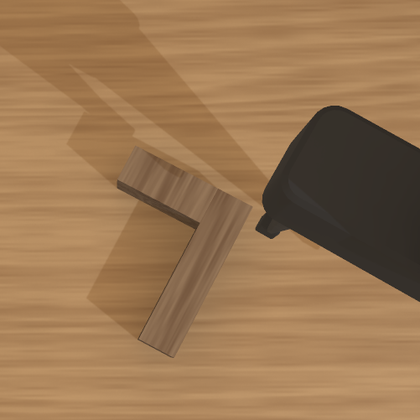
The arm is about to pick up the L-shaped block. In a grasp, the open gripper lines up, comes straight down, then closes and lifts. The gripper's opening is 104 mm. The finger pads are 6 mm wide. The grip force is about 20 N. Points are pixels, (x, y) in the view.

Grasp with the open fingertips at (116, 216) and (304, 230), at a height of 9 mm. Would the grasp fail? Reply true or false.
false
